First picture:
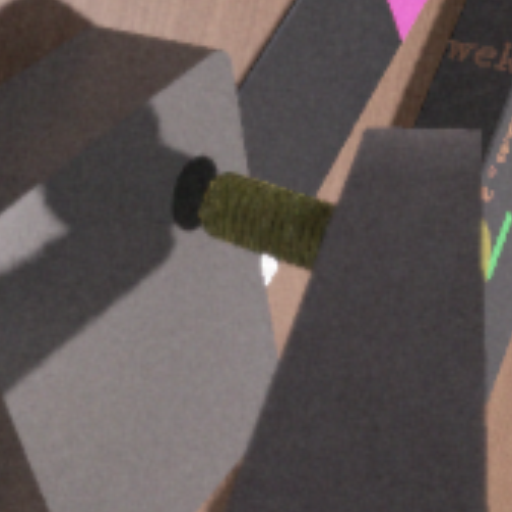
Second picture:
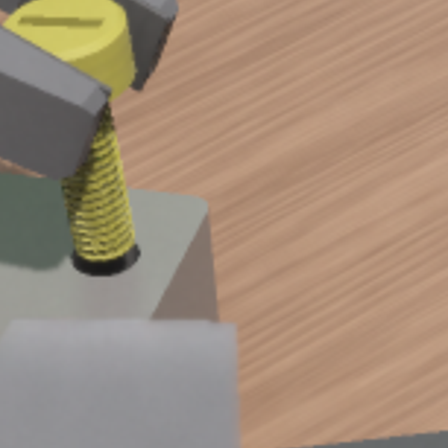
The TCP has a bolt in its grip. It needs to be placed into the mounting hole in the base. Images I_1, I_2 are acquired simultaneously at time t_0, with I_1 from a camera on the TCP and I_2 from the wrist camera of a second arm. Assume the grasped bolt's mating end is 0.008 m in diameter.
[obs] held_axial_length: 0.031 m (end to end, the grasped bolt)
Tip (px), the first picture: [220, 204]
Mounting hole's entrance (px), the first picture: [196, 193]
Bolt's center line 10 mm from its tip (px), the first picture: [290, 227]
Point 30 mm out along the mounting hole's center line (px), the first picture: [429, 259]
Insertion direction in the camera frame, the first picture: [-0.90, -0.23, 0.38]
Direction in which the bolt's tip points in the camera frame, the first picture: [-0.87, -0.25, 0.42]
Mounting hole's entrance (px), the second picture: [105, 255]
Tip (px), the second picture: [105, 243]
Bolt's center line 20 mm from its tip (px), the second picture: [77, 105]
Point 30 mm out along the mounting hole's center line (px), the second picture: [75, 47]
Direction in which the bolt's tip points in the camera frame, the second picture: [0.14, 0.68, 0.72]
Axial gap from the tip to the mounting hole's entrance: 2.8 mm
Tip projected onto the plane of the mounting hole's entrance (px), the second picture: [107, 261]
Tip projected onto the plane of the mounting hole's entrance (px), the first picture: [201, 198]

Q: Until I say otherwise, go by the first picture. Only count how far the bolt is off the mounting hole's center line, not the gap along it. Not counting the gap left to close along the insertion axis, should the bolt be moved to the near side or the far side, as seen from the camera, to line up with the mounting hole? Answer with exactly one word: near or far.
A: near

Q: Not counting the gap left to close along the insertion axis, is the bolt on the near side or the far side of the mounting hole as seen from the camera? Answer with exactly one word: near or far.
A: far
